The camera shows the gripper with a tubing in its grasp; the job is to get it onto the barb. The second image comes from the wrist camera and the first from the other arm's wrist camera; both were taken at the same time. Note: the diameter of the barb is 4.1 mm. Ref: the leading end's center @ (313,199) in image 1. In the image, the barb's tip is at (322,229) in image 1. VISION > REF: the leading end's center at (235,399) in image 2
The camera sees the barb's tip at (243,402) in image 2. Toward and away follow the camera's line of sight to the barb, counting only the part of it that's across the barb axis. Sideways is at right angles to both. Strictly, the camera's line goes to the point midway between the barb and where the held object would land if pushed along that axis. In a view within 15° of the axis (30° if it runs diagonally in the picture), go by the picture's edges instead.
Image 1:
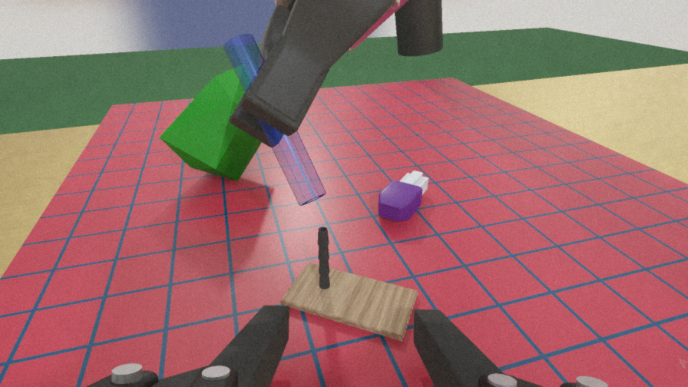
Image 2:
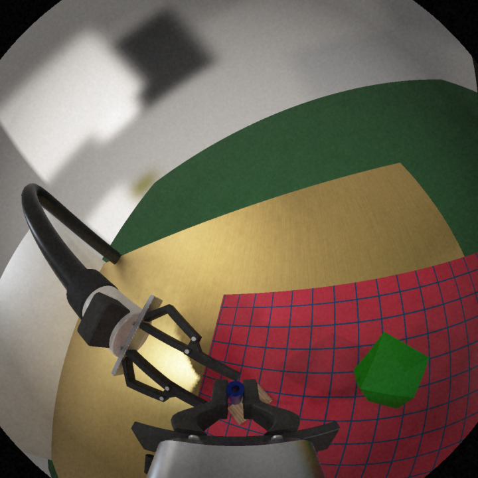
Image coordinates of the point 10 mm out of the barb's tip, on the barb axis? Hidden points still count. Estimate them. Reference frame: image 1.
(322,204)
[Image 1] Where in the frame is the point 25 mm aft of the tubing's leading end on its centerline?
(278,127)
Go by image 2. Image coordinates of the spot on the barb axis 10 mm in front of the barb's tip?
(237,402)
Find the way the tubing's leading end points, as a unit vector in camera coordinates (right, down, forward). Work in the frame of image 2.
[-0.01, 0.82, 0.57]
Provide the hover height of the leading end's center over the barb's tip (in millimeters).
12.7
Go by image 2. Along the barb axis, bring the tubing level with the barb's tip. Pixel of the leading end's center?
(243,398)
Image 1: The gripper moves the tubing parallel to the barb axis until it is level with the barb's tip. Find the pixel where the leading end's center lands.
(314,232)
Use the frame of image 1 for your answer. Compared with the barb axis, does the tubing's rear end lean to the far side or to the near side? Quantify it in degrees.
24.2° to the far side
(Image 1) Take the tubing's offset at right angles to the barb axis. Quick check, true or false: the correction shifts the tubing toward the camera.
False
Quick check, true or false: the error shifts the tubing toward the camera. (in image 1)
True
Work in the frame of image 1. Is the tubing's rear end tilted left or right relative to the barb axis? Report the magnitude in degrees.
23.0° left
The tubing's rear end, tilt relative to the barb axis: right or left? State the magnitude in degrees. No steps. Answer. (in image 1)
23.0° left
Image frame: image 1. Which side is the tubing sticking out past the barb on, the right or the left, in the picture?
left
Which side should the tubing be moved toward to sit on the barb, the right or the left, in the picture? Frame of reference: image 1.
right
